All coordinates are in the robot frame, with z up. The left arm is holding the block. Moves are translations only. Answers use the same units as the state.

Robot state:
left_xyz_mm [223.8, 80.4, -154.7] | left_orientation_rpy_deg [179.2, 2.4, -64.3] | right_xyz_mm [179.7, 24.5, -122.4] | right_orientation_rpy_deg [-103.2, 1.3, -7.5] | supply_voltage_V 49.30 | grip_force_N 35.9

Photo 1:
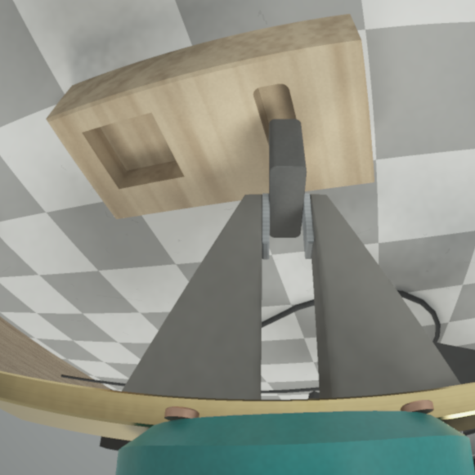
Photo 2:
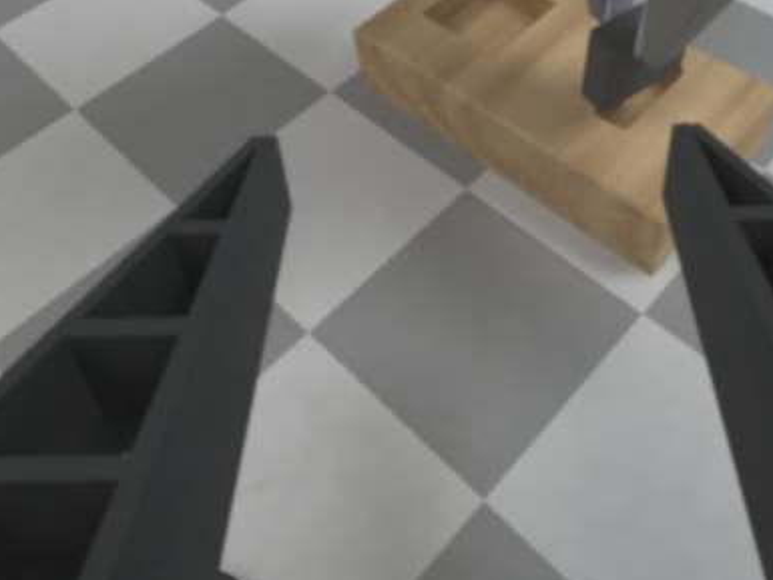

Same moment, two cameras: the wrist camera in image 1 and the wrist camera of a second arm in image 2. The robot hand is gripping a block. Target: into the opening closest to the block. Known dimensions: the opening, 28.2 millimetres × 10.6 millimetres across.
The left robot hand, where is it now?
[223.8, 80.4, -154.7]

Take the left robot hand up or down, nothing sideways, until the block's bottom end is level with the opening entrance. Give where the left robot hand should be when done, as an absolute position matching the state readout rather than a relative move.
[223.8, 80.4, -163.1]
